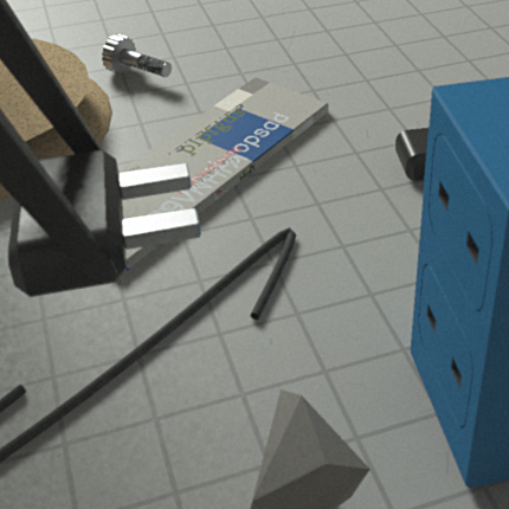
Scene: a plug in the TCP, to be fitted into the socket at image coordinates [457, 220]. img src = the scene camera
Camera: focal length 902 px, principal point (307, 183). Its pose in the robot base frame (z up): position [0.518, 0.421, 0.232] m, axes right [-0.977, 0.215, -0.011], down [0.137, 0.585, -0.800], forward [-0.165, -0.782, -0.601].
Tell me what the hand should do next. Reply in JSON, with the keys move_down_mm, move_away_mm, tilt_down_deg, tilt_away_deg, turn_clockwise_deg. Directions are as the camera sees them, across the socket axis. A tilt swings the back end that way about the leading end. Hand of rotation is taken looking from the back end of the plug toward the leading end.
{"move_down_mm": 15.1, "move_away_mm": 10.4, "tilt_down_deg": -1, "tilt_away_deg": -1, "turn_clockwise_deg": 6}
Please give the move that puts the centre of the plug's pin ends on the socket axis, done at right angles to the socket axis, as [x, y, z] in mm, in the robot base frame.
[0.0, 1.6, -18.3]
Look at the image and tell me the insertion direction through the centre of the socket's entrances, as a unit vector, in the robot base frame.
[-1.00, 0.00, 0.00]
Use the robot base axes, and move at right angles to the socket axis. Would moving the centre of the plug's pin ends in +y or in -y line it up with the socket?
+y
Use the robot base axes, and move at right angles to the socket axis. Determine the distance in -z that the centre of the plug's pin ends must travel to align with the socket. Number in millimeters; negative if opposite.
+18.3
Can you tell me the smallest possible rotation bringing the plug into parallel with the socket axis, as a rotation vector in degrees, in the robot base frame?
[0, -1, 0]
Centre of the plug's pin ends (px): (194, 198)
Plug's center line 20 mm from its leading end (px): (110, 211)
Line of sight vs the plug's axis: 89°
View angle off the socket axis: 72°
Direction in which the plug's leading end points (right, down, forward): [0.98, -0.16, 0.15]
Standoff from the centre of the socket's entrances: 67.7 mm
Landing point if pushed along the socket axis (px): (461, 160)
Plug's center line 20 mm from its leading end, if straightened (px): (109, 210)
